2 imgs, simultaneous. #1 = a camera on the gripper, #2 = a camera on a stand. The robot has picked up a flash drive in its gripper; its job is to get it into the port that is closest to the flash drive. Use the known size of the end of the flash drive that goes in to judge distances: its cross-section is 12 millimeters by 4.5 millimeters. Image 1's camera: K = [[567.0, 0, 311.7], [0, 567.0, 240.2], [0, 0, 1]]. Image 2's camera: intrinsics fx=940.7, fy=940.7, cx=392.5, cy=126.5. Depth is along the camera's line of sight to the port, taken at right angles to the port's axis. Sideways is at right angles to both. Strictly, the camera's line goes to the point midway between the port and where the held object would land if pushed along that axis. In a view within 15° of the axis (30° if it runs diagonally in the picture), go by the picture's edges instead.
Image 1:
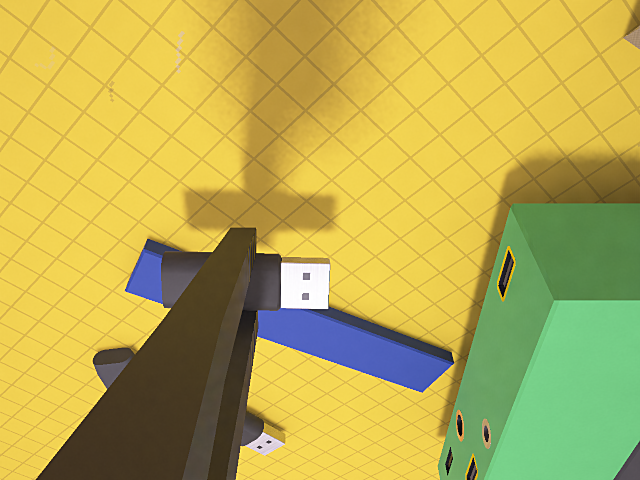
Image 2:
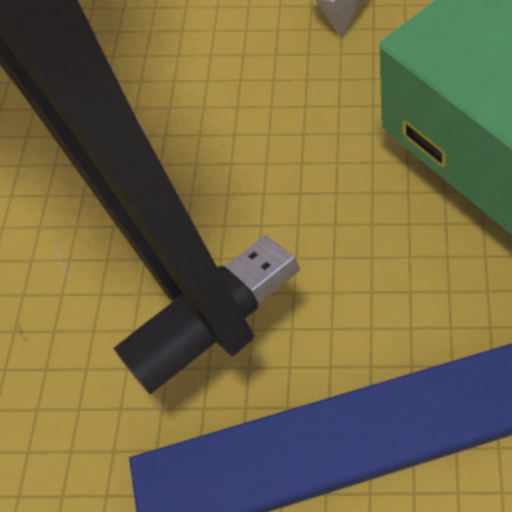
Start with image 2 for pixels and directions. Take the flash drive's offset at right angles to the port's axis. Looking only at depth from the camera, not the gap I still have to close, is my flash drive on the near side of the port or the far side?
It's on the near side.
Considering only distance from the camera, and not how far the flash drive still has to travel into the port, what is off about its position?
It is too close to the camera
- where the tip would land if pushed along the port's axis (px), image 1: (510, 283)
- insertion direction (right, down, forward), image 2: [0.71, -0.58, 0.40]
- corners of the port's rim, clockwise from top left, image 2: (405, 123), (442, 153), (442, 164), (405, 134)
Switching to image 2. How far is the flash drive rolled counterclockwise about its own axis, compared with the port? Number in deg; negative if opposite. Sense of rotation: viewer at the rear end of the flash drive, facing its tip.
+22
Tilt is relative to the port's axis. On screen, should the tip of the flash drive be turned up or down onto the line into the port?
up
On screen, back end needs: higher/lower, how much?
Lower, 2°
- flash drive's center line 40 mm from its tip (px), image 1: (166, 280)
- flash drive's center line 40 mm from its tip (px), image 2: (132, 370)
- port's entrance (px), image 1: (505, 274)
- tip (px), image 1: (329, 283)
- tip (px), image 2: (283, 251)
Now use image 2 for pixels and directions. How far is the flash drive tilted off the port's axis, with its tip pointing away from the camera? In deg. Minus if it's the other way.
-1
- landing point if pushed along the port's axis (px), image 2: (423, 134)
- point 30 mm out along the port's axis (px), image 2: (333, 219)
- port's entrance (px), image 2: (423, 143)
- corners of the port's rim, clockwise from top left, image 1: (508, 249), (514, 262), (503, 298), (498, 285)
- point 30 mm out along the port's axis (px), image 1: (387, 274)
